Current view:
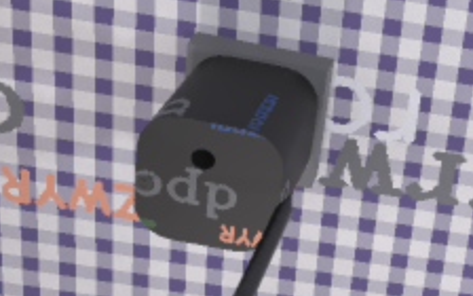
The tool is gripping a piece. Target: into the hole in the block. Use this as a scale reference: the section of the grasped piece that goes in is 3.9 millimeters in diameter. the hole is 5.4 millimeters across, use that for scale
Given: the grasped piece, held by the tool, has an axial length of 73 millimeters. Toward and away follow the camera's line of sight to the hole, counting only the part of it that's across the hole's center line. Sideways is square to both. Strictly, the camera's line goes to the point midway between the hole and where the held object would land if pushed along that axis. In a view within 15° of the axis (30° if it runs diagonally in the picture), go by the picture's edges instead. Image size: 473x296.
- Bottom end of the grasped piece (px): (291, 195)
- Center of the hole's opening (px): (203, 159)
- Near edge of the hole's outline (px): (208, 150)
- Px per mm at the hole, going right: 4.7
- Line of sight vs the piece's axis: 39°
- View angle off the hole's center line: 39°
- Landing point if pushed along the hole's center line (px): (294, 188)
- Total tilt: 1°
